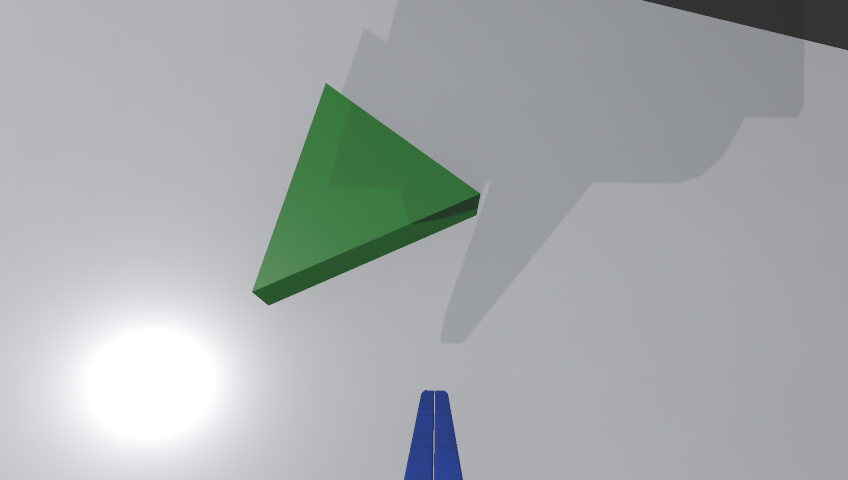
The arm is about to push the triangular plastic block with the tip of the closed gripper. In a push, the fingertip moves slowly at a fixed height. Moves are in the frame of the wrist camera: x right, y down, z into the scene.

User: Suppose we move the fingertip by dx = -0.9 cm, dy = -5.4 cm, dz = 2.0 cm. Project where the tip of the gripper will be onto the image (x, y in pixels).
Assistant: (403, 198)

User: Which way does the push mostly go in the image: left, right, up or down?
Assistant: up

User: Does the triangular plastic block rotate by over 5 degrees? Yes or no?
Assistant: Yes

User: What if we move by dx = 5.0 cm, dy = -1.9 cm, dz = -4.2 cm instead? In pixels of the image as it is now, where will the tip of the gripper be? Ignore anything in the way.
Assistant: (703, 361)

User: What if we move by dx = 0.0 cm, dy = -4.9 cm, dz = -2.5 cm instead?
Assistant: (436, 207)

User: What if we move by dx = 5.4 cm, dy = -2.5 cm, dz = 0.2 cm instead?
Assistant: (634, 301)
